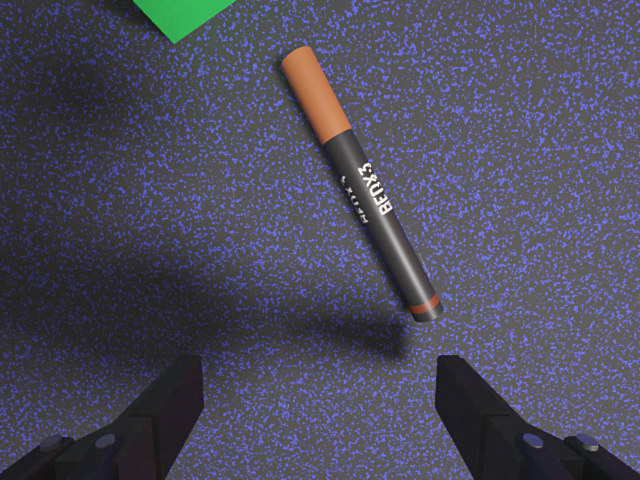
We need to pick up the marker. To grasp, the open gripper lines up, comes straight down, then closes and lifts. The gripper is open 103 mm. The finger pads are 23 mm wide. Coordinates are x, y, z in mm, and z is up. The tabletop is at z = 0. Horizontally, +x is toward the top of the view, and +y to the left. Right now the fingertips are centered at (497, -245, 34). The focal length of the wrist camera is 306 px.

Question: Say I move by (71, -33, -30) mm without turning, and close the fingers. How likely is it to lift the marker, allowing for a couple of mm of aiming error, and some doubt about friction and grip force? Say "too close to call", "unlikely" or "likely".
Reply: likely

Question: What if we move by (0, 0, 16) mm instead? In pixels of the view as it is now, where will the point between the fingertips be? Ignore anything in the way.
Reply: (319, 407)
